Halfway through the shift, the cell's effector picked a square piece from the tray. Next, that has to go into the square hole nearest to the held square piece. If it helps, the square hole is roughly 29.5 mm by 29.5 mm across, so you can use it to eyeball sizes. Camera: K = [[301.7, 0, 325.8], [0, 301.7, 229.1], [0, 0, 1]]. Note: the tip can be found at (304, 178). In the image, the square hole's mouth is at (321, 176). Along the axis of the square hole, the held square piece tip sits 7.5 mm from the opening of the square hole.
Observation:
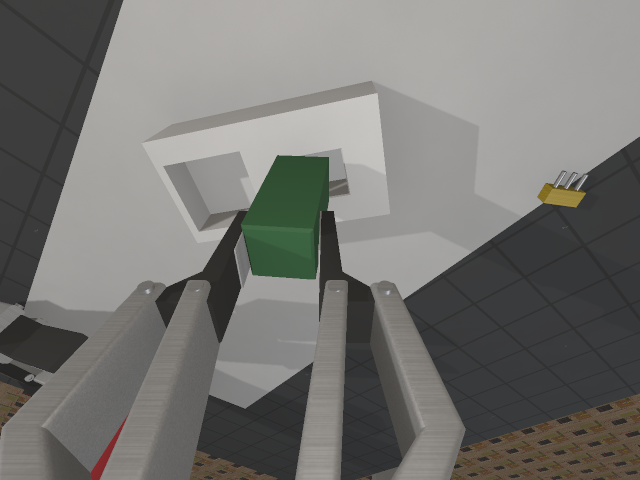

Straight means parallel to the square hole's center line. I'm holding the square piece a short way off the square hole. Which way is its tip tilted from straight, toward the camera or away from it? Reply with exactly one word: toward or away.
toward

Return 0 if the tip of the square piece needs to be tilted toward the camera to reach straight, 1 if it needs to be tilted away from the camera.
1

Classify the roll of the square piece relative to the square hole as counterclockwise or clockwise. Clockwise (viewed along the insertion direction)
clockwise

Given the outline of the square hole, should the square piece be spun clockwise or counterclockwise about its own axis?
counterclockwise

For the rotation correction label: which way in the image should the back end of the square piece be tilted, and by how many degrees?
Right, 3°

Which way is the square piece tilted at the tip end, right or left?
Right

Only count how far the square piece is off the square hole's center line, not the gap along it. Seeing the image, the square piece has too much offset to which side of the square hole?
The left

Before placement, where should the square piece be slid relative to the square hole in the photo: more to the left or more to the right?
It should be slid more to the right.

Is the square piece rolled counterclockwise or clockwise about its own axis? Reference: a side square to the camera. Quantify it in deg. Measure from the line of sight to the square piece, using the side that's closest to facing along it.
counterclockwise, 18°

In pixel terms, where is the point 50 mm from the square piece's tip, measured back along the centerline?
(287, 231)

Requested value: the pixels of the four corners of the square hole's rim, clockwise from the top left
(291, 158), (340, 149), (349, 194), (304, 201)

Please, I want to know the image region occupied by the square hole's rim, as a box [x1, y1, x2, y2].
[291, 149, 349, 201]

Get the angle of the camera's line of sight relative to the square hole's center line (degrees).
25°

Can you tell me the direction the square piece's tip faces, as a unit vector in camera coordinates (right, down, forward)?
[0.10, -0.62, 0.78]

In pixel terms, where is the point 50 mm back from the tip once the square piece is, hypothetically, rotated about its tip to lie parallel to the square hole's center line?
(293, 225)

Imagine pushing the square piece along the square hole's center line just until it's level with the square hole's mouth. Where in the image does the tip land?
(305, 173)

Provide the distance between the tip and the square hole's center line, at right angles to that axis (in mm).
9.8 mm
